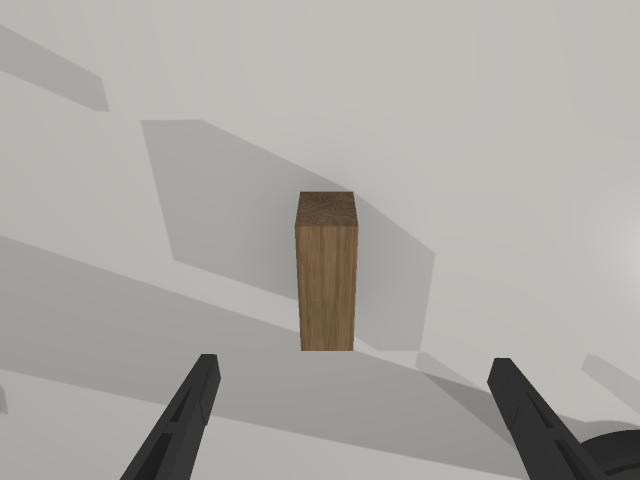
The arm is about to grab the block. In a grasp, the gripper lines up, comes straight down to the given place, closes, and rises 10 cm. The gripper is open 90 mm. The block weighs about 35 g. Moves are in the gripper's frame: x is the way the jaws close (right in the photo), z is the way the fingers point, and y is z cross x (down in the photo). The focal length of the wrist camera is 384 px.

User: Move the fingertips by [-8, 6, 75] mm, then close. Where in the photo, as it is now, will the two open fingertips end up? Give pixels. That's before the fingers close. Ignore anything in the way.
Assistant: [240, 259] and [416, 261]

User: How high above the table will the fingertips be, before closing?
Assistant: 3 mm

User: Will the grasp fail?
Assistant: No.
